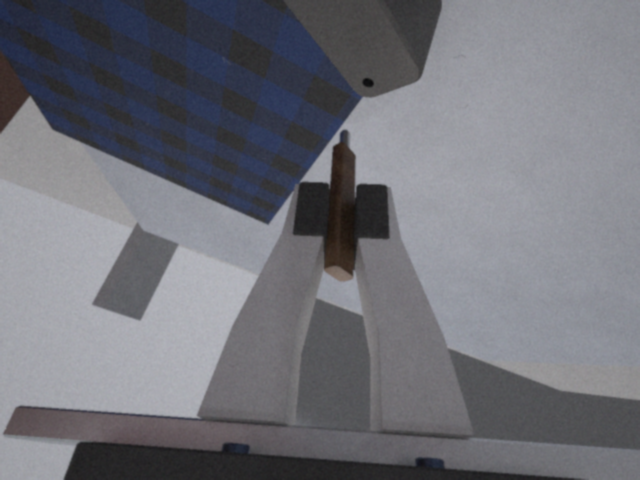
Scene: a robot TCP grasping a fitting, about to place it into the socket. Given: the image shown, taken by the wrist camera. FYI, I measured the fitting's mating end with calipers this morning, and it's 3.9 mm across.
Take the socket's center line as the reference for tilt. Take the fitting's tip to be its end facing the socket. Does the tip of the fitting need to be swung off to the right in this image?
Yes.

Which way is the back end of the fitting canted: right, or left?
It's canted right.

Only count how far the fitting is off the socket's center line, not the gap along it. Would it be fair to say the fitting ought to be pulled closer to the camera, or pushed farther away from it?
pulled

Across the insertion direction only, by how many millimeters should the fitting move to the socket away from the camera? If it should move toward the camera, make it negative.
-4 mm

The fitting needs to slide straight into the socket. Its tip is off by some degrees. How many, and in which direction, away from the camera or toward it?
14.3 degrees, away from the camera.

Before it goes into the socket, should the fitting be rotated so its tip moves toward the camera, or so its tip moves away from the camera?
It should be rotated so its tip moves toward the camera.

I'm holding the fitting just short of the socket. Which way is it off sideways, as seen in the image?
Left.

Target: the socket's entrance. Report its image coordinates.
(368, 82)

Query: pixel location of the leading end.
(345, 132)

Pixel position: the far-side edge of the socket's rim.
(366, 87)

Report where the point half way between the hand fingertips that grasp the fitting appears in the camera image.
(342, 203)

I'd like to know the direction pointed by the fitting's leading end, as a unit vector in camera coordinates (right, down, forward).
[0.07, -0.83, 0.55]

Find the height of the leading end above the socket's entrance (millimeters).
21 mm

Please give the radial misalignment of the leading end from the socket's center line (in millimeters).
4 mm
